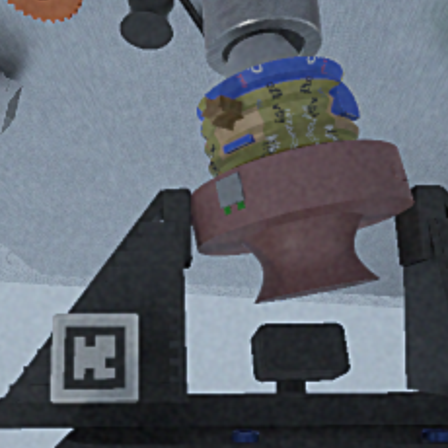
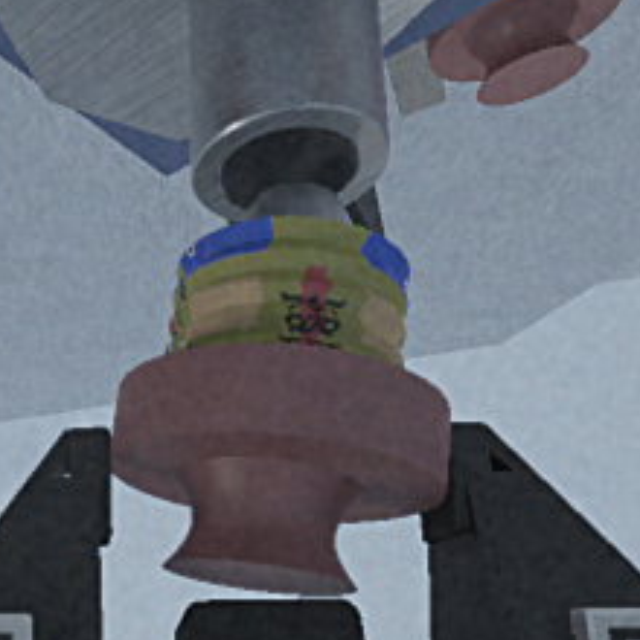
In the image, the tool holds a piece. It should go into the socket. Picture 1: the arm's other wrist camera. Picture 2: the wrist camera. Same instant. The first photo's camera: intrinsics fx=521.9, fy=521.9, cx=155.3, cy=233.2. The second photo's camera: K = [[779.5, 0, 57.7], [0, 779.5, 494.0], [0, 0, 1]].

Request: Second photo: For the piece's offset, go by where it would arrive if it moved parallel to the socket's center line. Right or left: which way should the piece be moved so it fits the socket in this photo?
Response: left

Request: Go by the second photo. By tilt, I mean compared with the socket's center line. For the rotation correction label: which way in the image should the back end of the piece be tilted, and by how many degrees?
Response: Right, 8°

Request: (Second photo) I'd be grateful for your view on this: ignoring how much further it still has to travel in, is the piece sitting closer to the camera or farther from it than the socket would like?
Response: farther

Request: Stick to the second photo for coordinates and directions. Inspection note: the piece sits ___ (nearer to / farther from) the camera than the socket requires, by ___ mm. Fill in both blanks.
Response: Farther from, 6 mm

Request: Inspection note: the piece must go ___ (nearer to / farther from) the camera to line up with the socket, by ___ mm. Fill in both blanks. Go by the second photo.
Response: Nearer to, 6 mm
